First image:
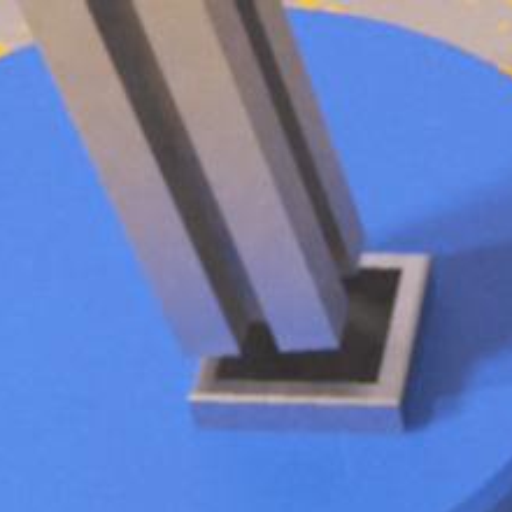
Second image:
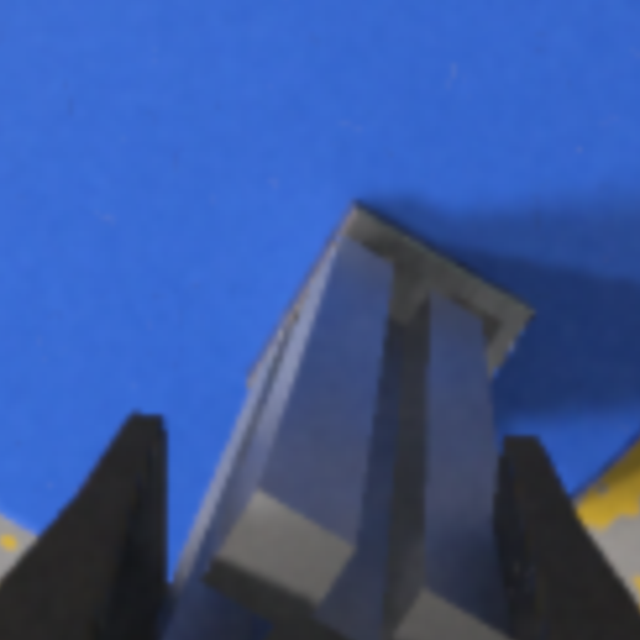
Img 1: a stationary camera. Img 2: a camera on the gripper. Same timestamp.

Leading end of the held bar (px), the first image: (276, 296)
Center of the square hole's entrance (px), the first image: (310, 322)
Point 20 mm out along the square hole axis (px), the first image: (271, 158)
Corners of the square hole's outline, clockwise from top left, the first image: (247, 264), (403, 267), (378, 383), (214, 380)
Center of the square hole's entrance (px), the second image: (390, 351)
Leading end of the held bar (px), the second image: (369, 346)
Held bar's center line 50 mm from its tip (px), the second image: (342, 502)
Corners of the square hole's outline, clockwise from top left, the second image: (363, 239), (504, 322), (417, 457), (278, 379)
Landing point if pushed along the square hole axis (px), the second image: (366, 336)
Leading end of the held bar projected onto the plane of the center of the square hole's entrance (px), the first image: (282, 321)

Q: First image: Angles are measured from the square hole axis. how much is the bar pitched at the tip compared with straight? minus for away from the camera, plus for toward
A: +3°

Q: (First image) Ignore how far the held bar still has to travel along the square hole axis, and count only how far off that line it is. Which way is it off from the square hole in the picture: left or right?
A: Left

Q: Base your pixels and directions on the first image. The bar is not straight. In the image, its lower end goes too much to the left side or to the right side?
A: right

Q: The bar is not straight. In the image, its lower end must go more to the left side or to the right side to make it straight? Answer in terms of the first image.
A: left

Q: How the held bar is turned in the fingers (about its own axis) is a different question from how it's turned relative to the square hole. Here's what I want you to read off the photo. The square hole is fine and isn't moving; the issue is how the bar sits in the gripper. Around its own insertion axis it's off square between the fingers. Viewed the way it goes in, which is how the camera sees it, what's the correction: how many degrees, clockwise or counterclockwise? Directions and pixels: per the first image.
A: 28 degrees counterclockwise

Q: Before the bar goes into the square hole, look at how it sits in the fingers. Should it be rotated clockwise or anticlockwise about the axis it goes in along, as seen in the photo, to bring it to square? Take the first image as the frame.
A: It should be rotated anticlockwise.

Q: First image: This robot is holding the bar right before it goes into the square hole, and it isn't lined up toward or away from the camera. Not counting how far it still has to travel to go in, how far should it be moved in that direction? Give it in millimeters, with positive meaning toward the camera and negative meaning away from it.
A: +1.0 mm

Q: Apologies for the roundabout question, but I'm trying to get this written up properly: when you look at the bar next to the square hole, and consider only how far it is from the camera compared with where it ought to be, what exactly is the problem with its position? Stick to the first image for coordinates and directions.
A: It's too far from the camera

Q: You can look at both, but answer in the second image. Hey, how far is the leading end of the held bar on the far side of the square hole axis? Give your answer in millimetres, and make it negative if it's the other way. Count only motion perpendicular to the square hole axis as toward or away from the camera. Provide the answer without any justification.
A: -2.0

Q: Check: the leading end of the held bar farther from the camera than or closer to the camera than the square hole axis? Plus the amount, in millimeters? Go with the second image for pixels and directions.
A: Closer, 2.0 mm
